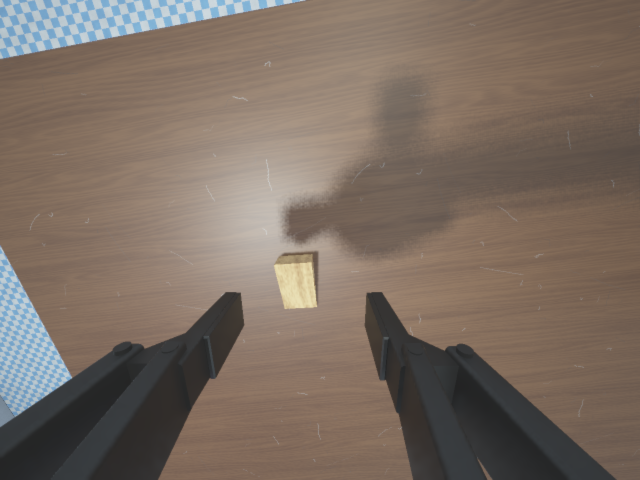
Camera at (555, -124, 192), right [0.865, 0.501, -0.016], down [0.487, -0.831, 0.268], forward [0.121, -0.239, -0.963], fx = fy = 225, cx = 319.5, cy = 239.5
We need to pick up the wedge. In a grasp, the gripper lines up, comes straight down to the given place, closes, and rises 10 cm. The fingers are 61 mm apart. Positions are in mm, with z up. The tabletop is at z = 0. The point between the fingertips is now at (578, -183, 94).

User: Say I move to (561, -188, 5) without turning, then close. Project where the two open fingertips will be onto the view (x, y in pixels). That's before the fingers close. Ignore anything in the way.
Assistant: (257, 247) and (327, 247)

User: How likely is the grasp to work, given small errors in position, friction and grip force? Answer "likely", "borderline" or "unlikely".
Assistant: unlikely

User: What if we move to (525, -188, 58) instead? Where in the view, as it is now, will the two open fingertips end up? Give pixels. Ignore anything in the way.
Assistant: (183, 244) and (279, 244)

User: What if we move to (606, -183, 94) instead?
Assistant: (291, 333) and (411, 333)
